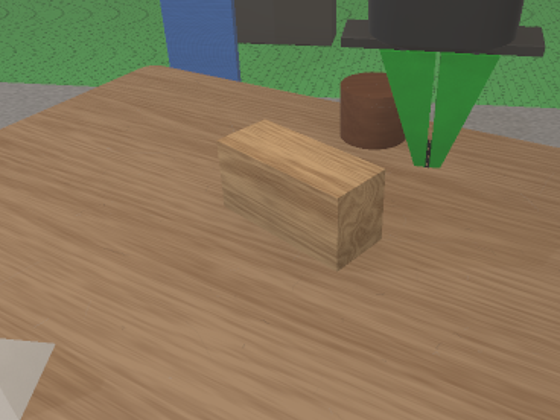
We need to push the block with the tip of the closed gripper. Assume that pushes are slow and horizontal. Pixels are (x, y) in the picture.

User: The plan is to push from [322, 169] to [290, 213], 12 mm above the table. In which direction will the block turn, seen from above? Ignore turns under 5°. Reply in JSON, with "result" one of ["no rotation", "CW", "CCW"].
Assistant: {"result": "CCW"}
